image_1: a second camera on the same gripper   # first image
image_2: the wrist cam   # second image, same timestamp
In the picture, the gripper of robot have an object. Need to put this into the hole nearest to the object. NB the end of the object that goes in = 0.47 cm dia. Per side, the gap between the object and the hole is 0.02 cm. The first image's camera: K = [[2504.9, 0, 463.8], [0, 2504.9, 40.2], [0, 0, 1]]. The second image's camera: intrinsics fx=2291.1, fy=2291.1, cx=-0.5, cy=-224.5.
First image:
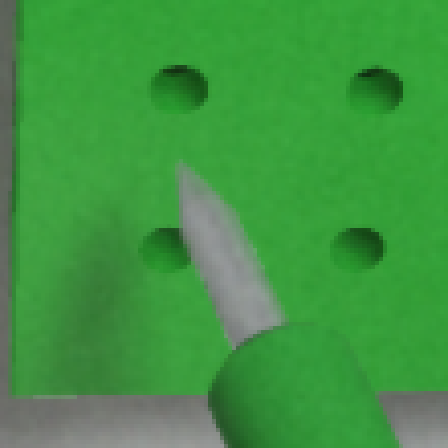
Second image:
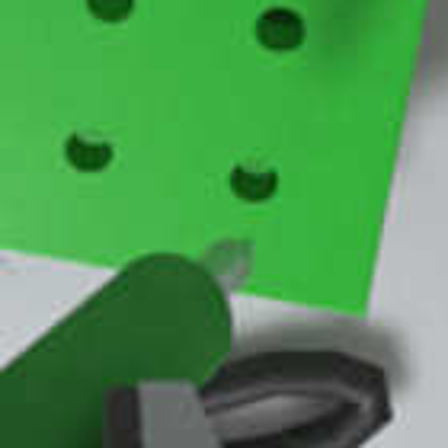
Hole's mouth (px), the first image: (178, 90)
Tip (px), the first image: (180, 164)
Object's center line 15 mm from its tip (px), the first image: (242, 297)
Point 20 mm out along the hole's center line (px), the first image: (192, 230)
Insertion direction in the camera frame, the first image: [-0.15, -0.53, 0.83]
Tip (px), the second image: (251, 241)
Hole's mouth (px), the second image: (254, 181)
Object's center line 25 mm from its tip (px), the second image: (164, 323)
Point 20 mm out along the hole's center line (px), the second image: (241, 285)
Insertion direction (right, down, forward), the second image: [0.16, -0.31, 0.94]
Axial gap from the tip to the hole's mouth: 11.4 mm
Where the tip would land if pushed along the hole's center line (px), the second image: (258, 184)
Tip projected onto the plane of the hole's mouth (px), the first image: (172, 87)
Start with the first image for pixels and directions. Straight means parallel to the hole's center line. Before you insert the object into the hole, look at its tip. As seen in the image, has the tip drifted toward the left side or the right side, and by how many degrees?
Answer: The left side, 14 degrees
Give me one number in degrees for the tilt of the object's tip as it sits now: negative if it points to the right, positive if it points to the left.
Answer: +14°
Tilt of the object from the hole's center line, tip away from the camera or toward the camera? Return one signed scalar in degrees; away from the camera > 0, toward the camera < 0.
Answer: -12
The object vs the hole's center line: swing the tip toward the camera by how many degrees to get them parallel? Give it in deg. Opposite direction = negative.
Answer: -12
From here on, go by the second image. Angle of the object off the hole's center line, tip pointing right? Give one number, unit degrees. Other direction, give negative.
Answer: 15
